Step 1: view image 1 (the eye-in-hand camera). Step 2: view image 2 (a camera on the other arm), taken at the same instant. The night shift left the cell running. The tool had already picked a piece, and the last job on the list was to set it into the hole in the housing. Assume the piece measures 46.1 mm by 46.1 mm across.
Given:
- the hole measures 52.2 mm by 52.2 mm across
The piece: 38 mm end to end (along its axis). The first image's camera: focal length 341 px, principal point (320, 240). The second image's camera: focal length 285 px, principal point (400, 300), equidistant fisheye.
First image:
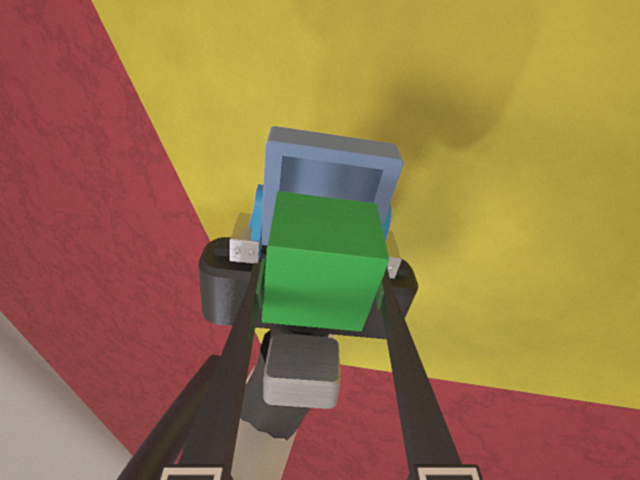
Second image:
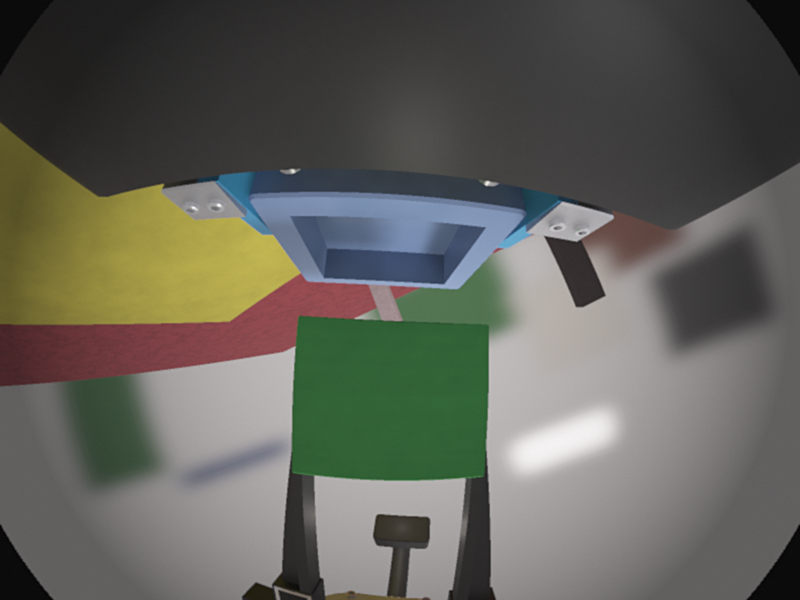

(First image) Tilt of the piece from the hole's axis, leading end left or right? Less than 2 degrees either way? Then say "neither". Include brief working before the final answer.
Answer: Leading end at (320, 235)
30 mm back along its center line: (320, 279)
If it were straight, that would be at (320, 279)
The difference has a component of 0.1 px right
At about 2.31 px/mm, that's 0.1 / 2.31 = 0.0 mm
Its tail end leans asin(0.0 / 30) = 0° that way
So: neither
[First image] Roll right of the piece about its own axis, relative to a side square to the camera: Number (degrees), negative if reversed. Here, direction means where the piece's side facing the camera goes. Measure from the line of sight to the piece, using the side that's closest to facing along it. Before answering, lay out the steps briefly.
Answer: Across its leading end, its midline runs from (273, 229) to (365, 240)
Square to the camera, that would run from (274, 235) to (366, 235)
So it's rolled about 9° right
So: 9
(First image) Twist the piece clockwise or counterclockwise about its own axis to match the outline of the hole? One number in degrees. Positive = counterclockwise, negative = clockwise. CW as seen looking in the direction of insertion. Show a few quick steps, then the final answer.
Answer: Across its leading end, its midline runs from (273, 229) to (365, 240)
Matched to the hole, that would run from (273, 229) to (365, 240)
So it's rolled about 0°
So: 0
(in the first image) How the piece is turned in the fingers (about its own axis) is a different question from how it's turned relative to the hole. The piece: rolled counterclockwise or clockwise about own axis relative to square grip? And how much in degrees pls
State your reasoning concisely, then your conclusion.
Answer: Across its leading end, its midline runs from (273, 229) to (365, 240)
Square in the fingers, that would run from (273, 235) to (366, 235)
So it's rolled about 9° clockwise
So: 9 degrees clockwise
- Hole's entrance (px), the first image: (325, 204)
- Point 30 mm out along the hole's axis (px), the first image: (326, 239)
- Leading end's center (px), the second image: (390, 332)
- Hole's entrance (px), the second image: (385, 257)
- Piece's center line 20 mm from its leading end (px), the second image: (388, 397)
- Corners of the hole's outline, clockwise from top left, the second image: (289, 216), (486, 227), (444, 284), (323, 278)
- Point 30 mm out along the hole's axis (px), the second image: (381, 346)
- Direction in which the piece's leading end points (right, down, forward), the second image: [0.03, -0.97, 0.24]
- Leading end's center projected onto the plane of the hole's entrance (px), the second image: (394, 256)
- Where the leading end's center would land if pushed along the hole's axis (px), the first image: (320, 206)
